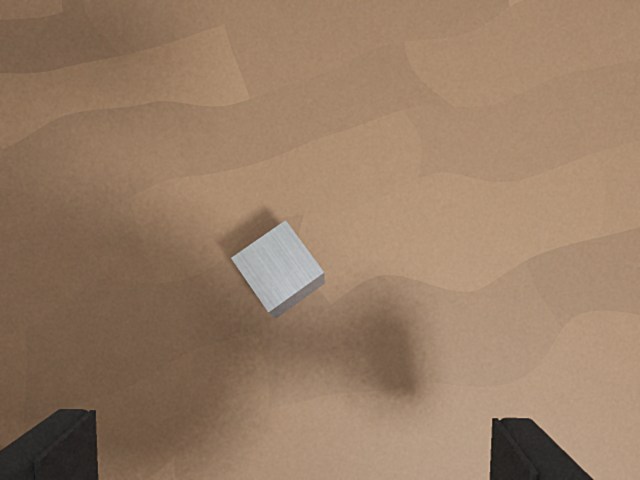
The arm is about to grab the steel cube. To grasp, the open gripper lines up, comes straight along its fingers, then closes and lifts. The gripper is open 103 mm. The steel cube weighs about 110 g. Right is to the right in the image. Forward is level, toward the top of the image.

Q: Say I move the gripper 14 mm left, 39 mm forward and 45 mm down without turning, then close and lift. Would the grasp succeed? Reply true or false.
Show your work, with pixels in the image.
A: Open fingertips: [128, 318] and [402, 322]
Their height above the table: 11 mm
Way in: clear.
The fingers overlap it by 12 mm from their tips.
They meet a corner or a slope.
That's too steep for friction to hold.
Answer: false

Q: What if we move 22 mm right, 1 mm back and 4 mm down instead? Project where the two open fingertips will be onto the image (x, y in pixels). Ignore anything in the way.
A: [183, 453] and [566, 461]

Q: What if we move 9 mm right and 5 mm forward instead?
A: [133, 430] and [522, 438]

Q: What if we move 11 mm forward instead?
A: [102, 407] and [485, 415]
